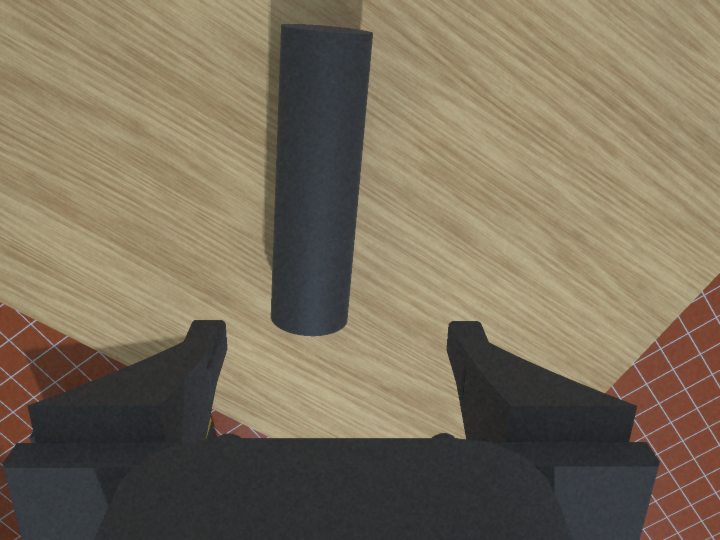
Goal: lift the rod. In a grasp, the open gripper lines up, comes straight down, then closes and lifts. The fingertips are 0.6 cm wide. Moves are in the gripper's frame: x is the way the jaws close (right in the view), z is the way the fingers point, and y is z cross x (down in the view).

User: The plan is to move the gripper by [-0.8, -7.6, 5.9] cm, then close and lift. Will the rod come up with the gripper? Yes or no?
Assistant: No

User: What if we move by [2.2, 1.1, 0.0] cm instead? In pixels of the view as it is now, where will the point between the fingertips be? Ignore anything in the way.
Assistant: [420, 373]

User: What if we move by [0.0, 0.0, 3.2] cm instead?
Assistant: [338, 283]

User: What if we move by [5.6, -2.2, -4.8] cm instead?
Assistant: [656, 365]

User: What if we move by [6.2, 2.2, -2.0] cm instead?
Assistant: [590, 456]
